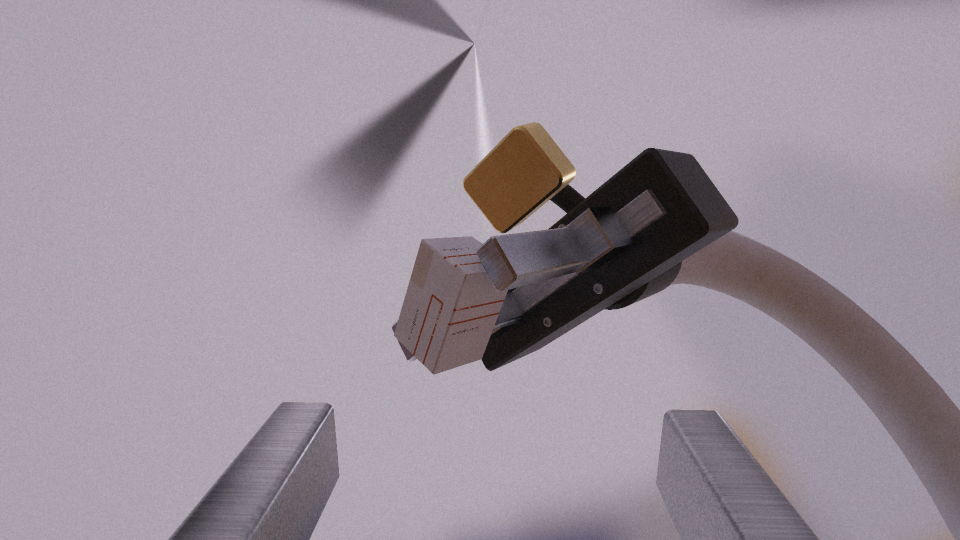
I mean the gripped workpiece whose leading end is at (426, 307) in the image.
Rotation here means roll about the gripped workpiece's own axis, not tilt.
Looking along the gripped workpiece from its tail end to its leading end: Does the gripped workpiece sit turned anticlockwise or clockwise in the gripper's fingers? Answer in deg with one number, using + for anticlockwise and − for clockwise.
-30
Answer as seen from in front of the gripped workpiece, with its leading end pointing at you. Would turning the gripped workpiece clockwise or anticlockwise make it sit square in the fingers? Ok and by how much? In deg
clockwise, 30°
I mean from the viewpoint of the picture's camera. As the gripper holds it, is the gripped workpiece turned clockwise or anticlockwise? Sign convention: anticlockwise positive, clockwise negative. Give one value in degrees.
30
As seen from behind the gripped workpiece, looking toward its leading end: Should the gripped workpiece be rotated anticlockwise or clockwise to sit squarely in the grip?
anticlockwise
